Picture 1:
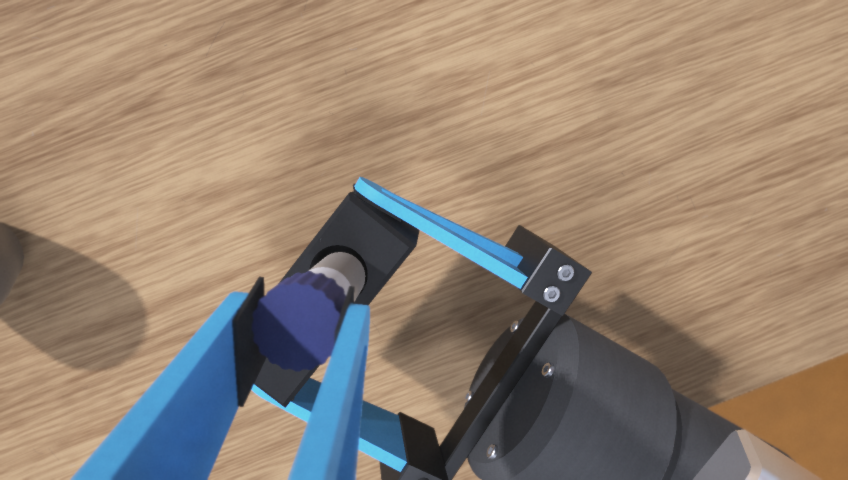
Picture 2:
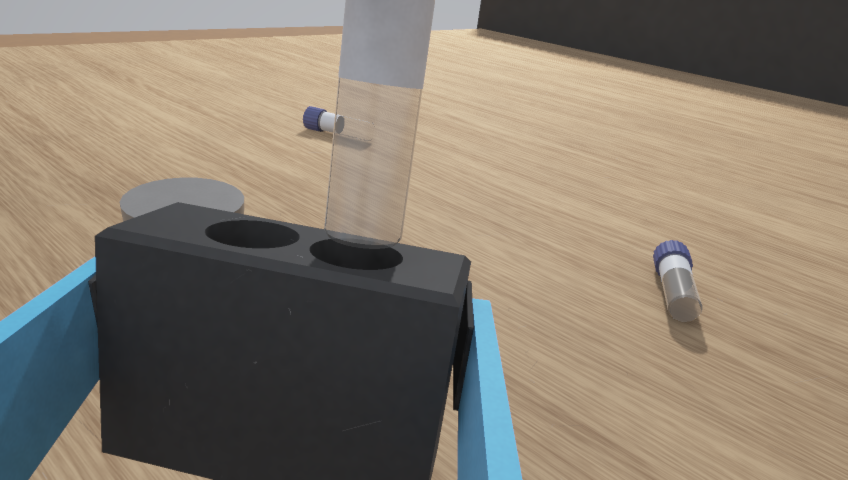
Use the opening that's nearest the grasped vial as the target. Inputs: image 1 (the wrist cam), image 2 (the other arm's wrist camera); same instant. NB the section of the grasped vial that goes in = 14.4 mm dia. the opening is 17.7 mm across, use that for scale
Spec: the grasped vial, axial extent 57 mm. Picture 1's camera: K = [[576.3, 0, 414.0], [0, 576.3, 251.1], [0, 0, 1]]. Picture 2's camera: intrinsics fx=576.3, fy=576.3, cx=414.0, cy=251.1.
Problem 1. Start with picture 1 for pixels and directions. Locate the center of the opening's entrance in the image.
[338, 274]
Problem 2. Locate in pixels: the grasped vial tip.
[341, 275]
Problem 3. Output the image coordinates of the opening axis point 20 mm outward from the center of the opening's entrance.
[326, 287]
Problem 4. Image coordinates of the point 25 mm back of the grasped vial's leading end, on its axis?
[325, 293]
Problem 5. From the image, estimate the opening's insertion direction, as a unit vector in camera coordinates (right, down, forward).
[0.03, -0.14, 0.99]
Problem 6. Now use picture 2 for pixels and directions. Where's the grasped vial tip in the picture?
[362, 237]
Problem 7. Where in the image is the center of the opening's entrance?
[356, 253]
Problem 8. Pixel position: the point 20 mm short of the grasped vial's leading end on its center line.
[375, 128]
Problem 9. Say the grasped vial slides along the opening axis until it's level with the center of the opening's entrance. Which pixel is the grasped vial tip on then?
[360, 255]
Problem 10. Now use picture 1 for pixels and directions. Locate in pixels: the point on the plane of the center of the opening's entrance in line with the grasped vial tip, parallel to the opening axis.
[343, 273]
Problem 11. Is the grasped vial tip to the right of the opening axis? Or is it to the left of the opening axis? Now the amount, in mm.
1.4 mm right
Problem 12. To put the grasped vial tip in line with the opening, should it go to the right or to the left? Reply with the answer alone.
left
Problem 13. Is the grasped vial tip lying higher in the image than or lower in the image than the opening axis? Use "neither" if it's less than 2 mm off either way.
neither
